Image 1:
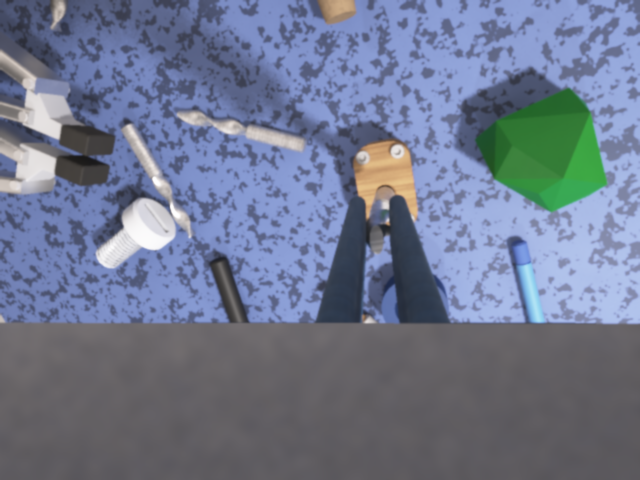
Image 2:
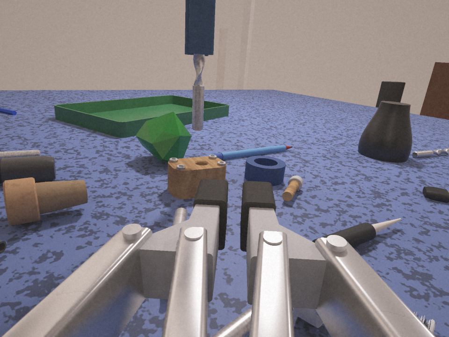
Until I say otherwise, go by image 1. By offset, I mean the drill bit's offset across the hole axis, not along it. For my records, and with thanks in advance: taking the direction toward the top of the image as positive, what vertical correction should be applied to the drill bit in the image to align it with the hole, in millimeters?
-4.3 mm

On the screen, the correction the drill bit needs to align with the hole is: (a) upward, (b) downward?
(b) downward

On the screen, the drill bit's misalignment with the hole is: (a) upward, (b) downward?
(a) upward

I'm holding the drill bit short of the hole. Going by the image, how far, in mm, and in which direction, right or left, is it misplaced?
1.3 mm, right
